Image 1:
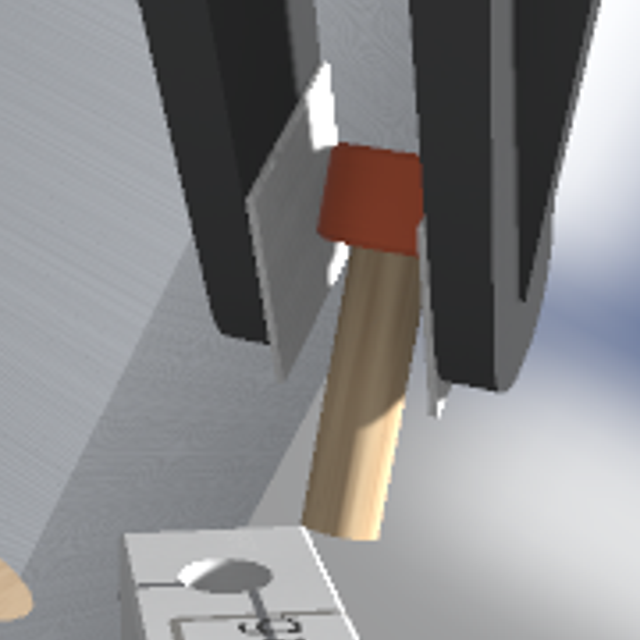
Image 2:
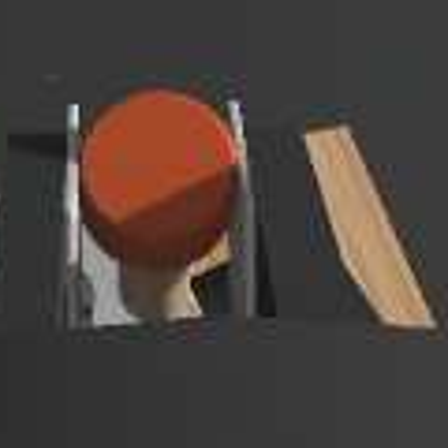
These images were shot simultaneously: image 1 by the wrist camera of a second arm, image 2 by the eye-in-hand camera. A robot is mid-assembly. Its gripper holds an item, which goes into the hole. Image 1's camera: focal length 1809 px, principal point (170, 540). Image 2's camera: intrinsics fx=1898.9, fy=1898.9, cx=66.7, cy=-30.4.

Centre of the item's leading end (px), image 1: (339, 529)
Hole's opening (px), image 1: (226, 576)
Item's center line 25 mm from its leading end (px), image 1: (398, 213)
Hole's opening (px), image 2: (52, 300)
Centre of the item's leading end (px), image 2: (154, 288)
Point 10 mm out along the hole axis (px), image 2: (36, 288)
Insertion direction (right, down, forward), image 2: [0.13, 0.26, 0.96]
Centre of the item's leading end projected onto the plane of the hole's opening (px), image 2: (159, 294)
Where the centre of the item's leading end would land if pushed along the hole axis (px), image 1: (337, 592)
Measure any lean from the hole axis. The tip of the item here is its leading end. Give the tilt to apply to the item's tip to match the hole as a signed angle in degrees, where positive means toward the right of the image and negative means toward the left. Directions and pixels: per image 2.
+5°
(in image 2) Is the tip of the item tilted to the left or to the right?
The tip is tilted to the left.
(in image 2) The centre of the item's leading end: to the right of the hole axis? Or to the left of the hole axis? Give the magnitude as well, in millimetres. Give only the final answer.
Right, 9.6 mm
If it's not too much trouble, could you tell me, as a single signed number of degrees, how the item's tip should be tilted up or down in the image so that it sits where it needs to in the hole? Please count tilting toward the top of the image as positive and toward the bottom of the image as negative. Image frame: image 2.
+12°
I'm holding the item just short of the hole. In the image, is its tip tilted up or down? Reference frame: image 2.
Down
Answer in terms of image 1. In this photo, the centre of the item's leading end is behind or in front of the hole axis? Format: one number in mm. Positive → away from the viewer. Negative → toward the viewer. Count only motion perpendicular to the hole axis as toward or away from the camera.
-3.2
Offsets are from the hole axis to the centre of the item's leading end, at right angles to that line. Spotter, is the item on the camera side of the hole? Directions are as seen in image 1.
Yes
